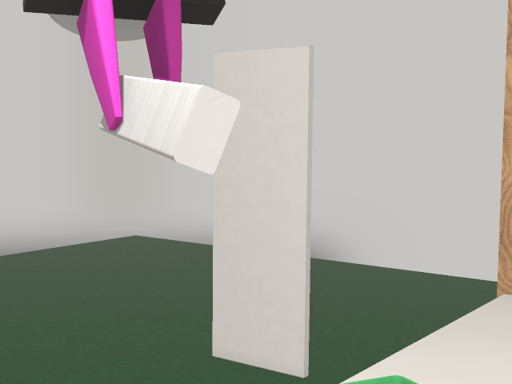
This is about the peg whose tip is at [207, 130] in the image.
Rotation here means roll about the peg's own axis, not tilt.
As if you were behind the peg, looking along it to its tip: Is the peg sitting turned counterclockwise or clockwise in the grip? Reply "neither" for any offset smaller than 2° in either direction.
counterclockwise
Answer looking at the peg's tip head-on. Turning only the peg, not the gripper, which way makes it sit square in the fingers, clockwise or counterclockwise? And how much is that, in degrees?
counterclockwise, 20°
